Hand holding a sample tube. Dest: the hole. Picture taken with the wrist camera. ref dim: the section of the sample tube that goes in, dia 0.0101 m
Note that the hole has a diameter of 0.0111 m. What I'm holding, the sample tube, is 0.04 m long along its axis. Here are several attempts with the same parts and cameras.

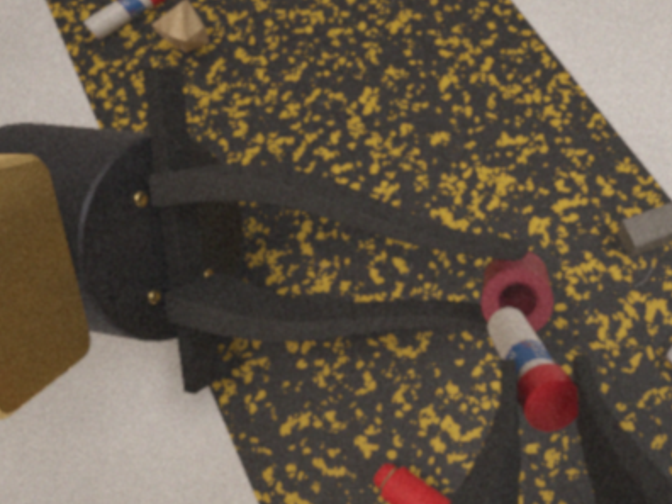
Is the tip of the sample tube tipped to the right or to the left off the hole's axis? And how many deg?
left, 14°

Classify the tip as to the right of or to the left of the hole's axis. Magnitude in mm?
left, 3.3 mm

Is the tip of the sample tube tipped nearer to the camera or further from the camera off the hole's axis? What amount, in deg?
nearer, 3°

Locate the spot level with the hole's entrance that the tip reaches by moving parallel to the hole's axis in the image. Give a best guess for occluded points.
(505, 307)

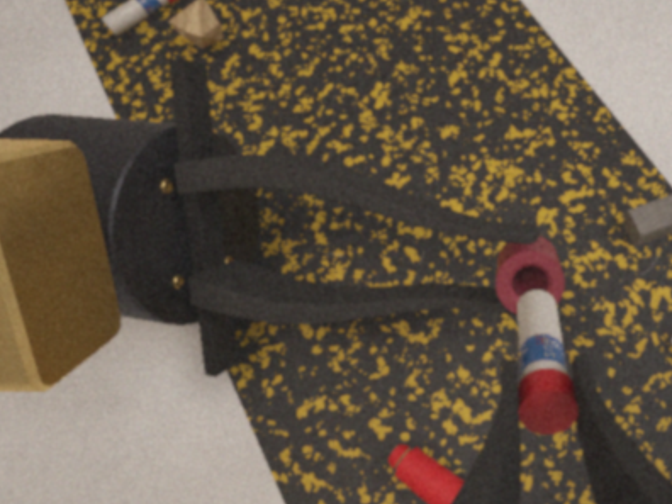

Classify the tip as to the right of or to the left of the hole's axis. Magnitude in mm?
right, 0.9 mm

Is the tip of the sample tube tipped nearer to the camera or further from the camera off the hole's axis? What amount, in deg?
nearer, 13°

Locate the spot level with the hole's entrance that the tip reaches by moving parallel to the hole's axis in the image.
(532, 280)

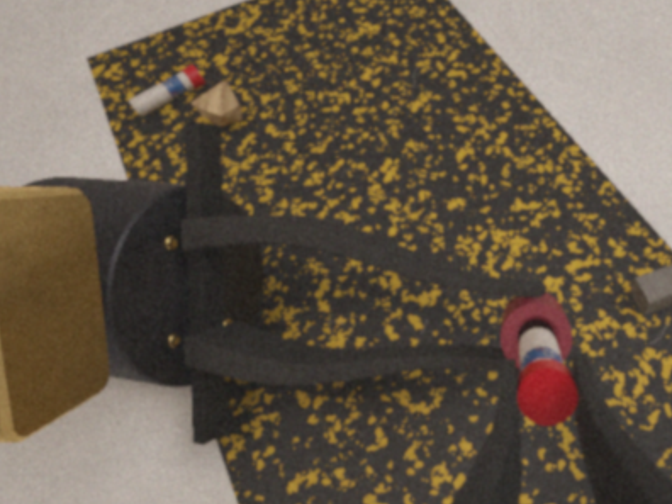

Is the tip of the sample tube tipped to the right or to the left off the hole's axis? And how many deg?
0°

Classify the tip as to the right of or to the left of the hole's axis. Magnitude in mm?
0.0 mm

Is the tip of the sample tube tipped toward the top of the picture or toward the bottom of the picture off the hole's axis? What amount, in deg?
0°

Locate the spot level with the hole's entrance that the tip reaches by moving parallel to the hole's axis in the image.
(536, 337)

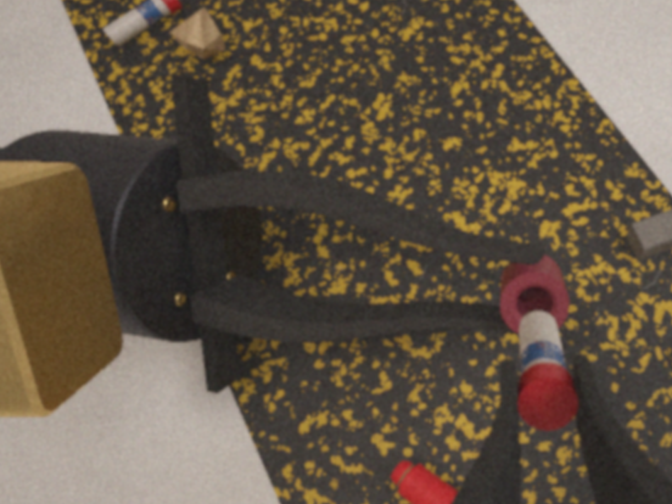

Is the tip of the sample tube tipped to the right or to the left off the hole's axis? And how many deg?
0°

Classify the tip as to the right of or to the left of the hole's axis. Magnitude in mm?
0.0 mm

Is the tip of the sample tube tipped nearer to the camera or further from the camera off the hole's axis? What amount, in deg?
0°

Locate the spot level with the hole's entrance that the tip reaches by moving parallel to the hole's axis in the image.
(534, 305)

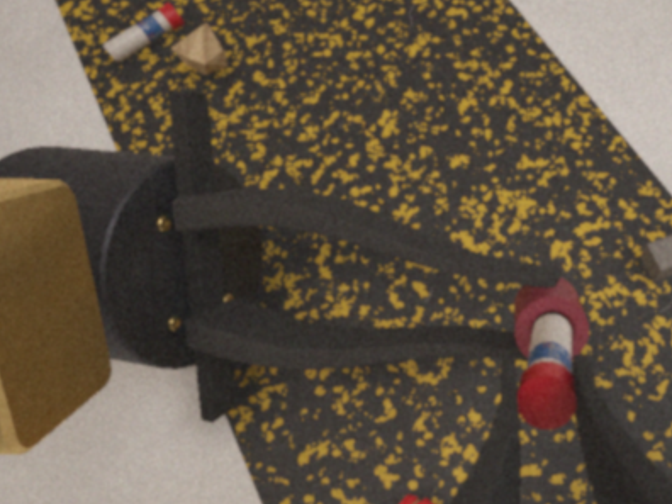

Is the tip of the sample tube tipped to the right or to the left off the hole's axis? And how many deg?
right, 6°

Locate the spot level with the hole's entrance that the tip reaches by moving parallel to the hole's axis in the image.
(550, 325)
